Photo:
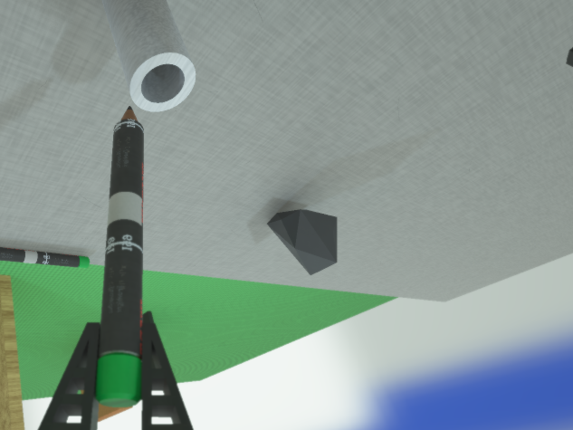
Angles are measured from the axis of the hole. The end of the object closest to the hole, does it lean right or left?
It leans right.
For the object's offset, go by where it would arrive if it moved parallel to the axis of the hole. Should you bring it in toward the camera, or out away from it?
In toward the camera
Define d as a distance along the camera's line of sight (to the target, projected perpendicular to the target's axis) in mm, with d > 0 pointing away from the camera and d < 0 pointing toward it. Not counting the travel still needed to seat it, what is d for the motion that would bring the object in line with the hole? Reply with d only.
-2.6
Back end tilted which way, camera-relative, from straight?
Toward the camera.
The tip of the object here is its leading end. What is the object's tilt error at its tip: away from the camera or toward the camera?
The tip is off by 9° away from the camera.
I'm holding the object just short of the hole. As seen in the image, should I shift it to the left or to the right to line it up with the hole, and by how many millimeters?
To the right, 14.4 mm
